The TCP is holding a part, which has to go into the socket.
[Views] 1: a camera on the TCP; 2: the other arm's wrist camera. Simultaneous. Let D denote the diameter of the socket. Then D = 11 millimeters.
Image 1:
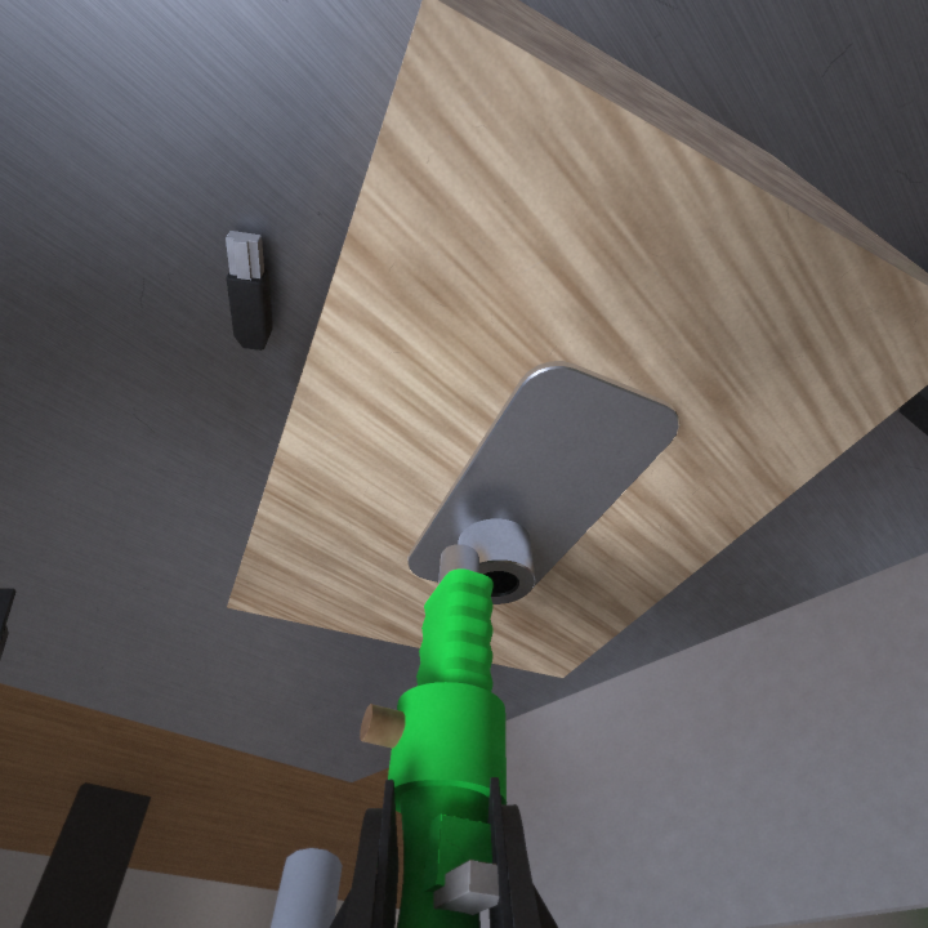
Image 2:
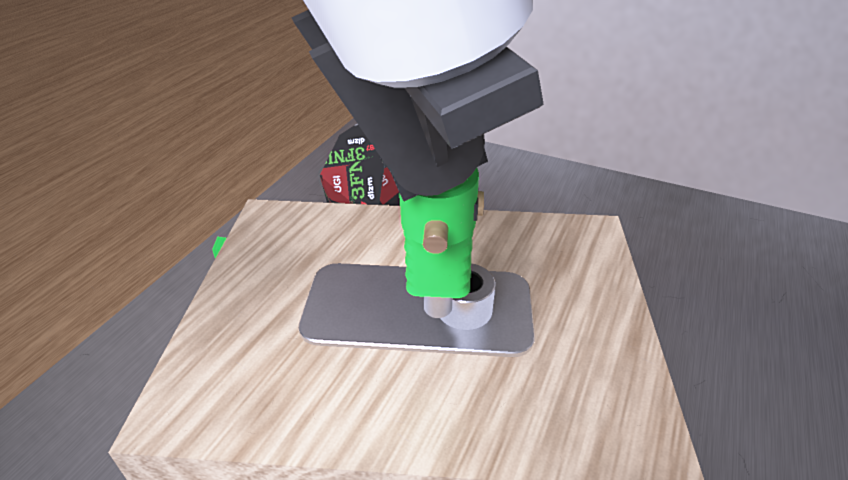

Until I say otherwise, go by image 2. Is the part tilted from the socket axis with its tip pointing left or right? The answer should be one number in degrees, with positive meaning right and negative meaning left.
0.7
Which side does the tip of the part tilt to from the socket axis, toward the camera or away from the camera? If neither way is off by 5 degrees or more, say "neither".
neither
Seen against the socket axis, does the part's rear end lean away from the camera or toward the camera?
Toward
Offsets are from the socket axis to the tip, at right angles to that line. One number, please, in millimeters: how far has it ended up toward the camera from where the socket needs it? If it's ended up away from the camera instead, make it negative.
+15.3 mm
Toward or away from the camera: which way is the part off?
Toward the camera
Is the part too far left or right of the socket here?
left
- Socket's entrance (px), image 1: [497, 584]
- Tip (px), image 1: [460, 556]
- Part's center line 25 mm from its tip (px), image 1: [454, 646]
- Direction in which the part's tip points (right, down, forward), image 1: [0.04, -0.66, 0.75]
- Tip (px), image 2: [438, 307]
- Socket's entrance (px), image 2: [466, 281]
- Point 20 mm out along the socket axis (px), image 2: [469, 237]
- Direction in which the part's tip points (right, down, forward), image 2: [0.01, 0.73, 0.69]
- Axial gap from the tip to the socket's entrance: 1.8 mm
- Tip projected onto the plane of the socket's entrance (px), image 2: [438, 311]
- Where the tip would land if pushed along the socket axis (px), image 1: [459, 550]
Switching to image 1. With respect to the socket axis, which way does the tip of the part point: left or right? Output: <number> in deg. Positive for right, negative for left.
3.1
